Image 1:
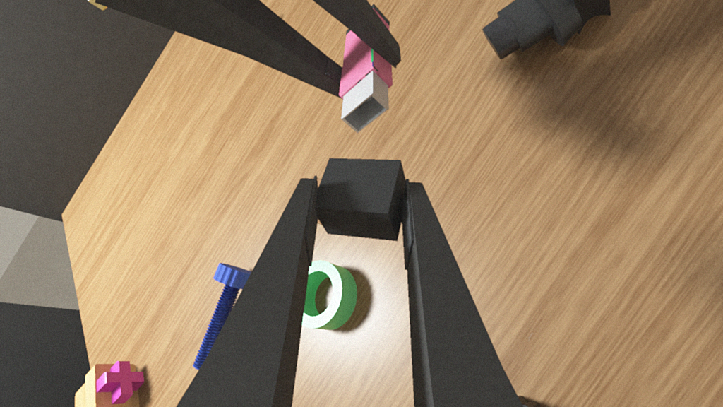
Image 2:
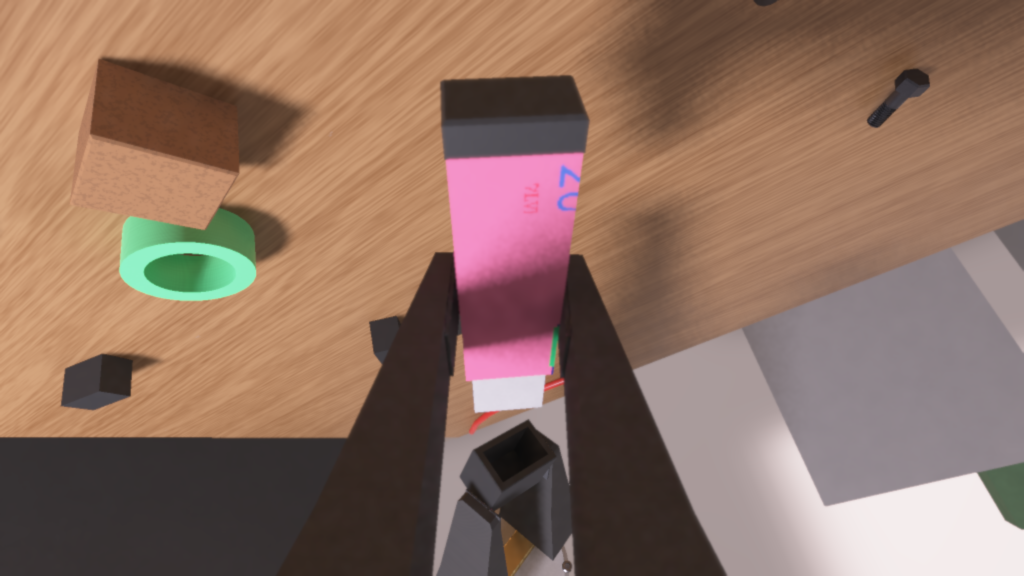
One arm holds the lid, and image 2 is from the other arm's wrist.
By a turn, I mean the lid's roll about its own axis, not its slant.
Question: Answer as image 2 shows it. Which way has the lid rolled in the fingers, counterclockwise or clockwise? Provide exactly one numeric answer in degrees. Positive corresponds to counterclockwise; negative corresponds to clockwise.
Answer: -15.8
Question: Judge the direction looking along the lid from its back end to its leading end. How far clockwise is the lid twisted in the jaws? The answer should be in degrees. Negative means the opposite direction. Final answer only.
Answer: -15.8
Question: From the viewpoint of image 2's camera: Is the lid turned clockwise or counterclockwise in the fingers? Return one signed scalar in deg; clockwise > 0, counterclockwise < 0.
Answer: +15.8
